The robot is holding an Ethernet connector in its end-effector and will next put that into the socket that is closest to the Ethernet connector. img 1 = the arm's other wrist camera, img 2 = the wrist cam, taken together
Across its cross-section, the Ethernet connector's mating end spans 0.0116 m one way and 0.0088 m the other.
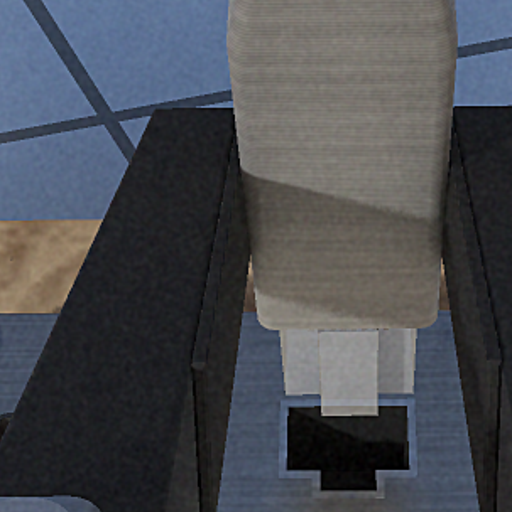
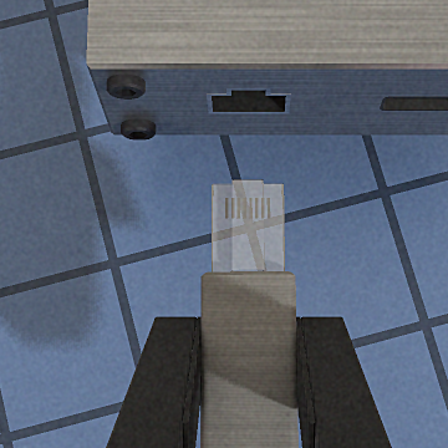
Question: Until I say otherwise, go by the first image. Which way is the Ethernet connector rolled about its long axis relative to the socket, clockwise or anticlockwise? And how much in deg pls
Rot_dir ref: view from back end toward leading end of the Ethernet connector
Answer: 0°
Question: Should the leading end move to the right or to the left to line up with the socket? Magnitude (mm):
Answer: Left, 0.2 mm
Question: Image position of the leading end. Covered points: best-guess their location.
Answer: (349, 363)
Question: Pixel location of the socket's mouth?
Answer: (347, 437)
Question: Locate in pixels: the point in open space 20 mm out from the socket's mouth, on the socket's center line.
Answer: (347, 334)
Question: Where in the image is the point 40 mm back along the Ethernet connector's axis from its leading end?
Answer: (343, 78)
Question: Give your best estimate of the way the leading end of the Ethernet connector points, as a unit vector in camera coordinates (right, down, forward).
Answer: [0.01, 0.61, 0.80]
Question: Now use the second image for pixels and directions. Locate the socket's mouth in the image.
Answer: (248, 103)
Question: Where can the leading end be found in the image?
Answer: (247, 189)
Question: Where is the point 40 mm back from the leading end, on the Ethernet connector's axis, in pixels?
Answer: (249, 436)
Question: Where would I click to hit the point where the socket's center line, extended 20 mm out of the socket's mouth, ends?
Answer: (248, 219)
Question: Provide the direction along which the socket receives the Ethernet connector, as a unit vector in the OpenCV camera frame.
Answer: [0.00, -0.98, 0.22]
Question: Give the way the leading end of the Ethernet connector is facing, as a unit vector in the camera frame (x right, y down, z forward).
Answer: [-0.01, -0.98, 0.22]
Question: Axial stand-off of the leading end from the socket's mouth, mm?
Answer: 14.8 mm
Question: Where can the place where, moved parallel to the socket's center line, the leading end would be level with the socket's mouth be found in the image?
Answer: (247, 103)
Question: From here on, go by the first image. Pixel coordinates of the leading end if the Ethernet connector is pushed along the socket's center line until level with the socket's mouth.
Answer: (349, 437)
